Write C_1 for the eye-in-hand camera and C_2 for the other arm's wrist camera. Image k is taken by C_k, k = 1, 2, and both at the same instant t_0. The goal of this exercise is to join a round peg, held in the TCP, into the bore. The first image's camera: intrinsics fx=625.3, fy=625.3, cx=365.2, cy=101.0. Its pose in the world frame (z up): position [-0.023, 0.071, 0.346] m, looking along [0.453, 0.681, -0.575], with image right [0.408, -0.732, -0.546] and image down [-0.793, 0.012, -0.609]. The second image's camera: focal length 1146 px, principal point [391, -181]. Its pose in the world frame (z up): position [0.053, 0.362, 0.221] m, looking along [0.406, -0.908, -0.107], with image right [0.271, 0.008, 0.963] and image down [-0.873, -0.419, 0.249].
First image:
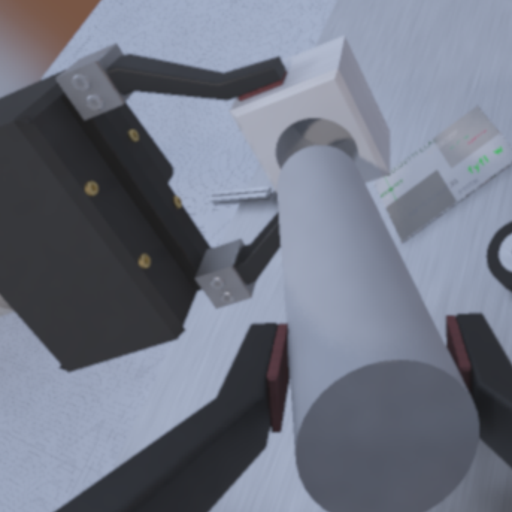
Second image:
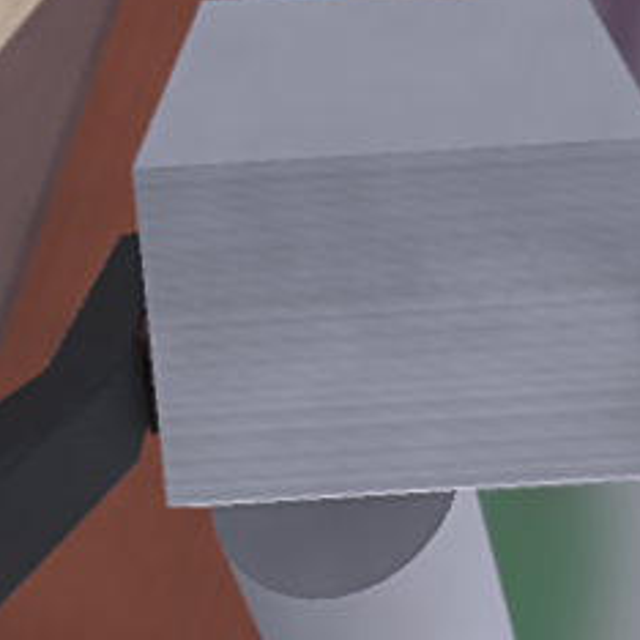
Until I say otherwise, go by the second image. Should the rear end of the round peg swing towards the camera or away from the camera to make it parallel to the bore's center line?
towards
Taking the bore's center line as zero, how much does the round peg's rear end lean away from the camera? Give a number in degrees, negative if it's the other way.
16
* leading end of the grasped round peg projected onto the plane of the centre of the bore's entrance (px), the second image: [328, 361]
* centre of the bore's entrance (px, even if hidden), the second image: [375, 358]
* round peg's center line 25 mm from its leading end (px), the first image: [327, 213]
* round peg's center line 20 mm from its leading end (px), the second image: [372, 570]
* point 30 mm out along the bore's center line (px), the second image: [390, 602]
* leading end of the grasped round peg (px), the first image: [319, 185]
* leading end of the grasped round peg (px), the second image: [335, 462]
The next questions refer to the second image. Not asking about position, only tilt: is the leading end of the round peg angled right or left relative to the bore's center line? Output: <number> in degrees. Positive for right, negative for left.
-9
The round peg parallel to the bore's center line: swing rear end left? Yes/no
yes
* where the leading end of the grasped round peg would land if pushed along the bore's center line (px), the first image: [323, 166]
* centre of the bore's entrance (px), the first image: [316, 154]
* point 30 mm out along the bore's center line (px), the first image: [305, 206]
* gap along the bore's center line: 12.1 mm
